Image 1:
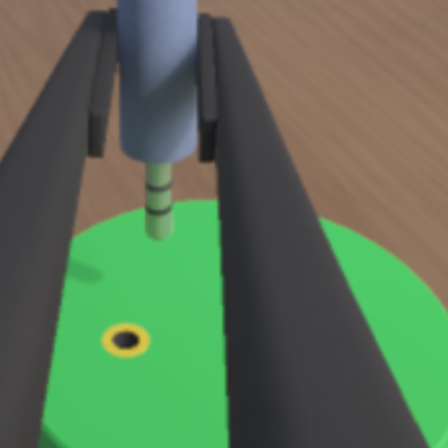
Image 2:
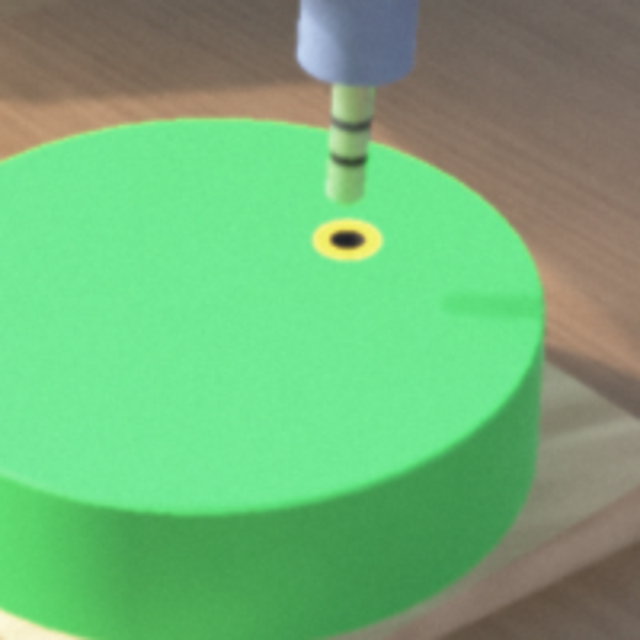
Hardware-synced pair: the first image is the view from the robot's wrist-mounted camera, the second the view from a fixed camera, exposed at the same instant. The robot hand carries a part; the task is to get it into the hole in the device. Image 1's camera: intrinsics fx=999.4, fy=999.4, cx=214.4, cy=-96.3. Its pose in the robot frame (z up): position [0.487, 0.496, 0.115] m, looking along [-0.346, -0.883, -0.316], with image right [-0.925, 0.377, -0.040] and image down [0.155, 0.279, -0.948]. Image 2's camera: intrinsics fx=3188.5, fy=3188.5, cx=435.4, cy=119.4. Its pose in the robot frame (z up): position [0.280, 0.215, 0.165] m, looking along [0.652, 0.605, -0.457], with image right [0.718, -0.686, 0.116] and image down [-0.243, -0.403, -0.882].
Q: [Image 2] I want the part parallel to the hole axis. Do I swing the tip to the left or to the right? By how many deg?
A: Right, 3 deg

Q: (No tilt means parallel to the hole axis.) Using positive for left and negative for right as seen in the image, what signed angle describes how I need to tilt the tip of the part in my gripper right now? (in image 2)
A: -3°

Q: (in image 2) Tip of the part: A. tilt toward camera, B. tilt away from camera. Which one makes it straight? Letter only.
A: B

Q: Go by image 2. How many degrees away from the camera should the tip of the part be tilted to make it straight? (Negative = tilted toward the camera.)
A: 2°

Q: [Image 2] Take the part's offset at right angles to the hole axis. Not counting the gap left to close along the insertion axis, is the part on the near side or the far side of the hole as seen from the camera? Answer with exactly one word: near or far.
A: near

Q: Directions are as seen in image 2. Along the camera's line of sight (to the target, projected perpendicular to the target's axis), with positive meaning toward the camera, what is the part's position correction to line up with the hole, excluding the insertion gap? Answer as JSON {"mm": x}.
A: {"mm": -8.7}

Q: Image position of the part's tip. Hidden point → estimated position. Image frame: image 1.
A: (158, 235)

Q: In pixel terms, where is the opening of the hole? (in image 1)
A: (125, 340)

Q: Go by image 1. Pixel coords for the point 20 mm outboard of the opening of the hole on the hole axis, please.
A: (133, 204)

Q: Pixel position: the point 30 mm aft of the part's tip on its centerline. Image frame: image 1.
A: (157, 30)

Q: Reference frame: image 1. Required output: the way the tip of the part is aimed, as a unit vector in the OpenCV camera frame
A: [-0.01, 0.96, 0.30]

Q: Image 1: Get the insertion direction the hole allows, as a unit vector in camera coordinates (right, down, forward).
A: [-0.07, 0.96, 0.27]

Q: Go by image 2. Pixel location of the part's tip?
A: (346, 198)

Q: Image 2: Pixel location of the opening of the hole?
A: (347, 240)

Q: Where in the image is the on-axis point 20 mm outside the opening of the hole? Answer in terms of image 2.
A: (350, 52)

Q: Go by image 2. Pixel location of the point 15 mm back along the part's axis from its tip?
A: (356, 48)

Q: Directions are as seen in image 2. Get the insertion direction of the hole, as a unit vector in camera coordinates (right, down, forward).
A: [-0.03, 0.85, 0.53]

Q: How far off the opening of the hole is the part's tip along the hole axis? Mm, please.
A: 10.3 mm

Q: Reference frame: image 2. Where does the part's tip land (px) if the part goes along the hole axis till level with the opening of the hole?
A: (344, 295)

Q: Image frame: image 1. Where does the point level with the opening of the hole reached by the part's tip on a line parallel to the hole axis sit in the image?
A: (154, 300)
